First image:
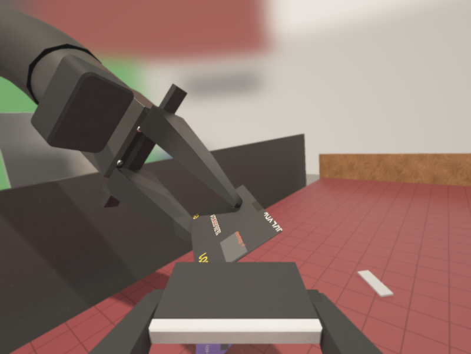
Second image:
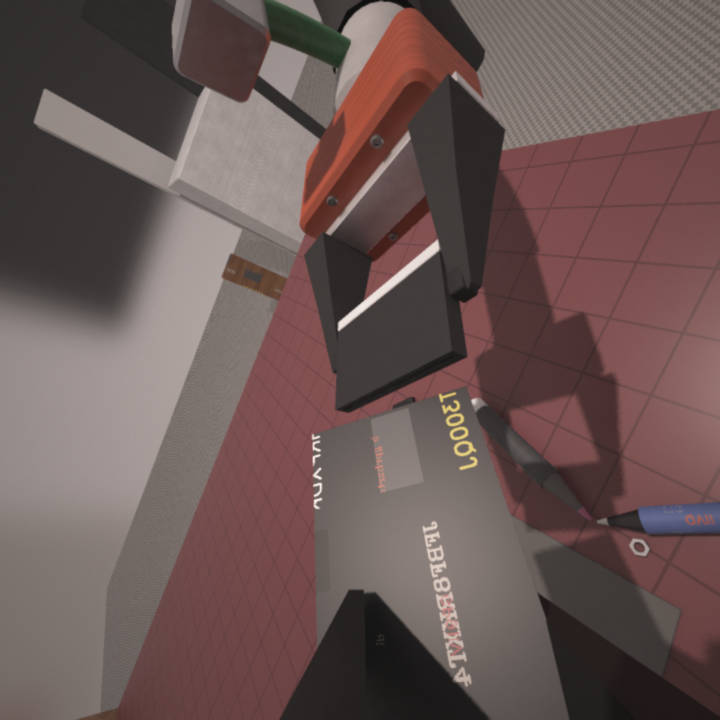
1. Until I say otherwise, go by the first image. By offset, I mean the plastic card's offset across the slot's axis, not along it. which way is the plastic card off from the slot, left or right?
right

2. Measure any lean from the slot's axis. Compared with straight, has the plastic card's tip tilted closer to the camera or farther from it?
Farther from the camera.

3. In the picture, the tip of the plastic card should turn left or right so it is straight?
left

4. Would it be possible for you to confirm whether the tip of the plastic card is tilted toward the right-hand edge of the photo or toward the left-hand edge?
It is tilted toward the right-hand edge.

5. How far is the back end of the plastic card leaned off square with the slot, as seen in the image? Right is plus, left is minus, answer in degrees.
-13°
